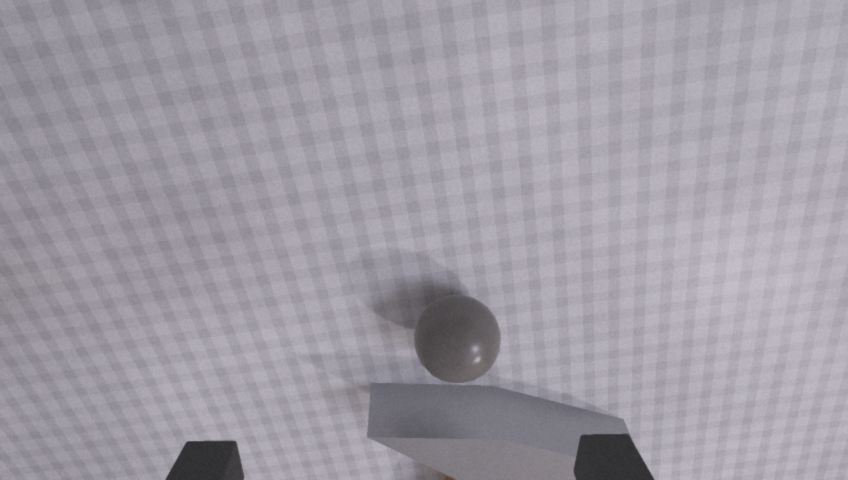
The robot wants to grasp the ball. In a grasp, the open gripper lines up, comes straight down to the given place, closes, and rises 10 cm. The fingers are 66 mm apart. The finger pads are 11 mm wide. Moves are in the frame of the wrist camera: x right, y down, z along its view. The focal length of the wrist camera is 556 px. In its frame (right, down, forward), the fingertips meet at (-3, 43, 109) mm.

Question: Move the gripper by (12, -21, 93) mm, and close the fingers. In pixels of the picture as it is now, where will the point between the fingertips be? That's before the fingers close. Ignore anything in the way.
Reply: (450, 300)

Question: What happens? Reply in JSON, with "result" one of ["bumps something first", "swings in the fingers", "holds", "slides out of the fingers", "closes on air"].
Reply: {"result": "holds"}

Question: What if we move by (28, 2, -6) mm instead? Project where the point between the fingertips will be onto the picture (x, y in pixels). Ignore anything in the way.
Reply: (559, 478)

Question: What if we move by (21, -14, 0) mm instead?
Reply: (515, 385)
